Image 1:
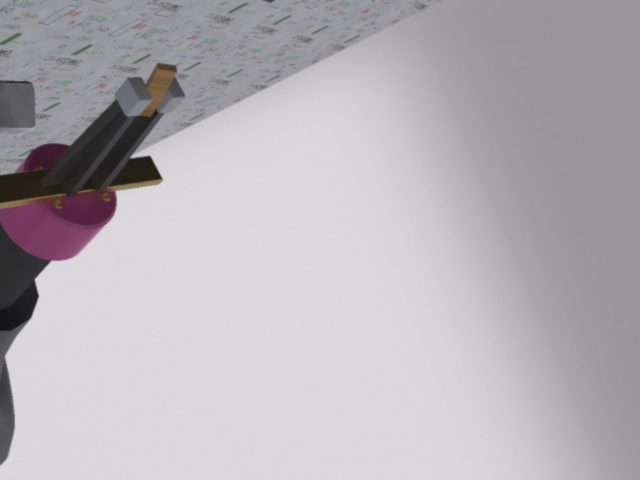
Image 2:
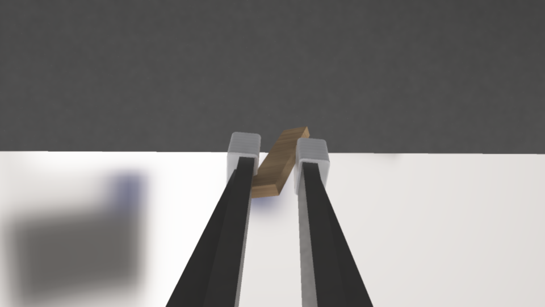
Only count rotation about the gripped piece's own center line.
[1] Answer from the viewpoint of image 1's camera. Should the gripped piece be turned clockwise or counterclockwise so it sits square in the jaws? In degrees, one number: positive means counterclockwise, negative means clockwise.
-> 23

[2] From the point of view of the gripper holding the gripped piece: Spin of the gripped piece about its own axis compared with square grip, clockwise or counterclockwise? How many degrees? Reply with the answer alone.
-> counterclockwise, 23°
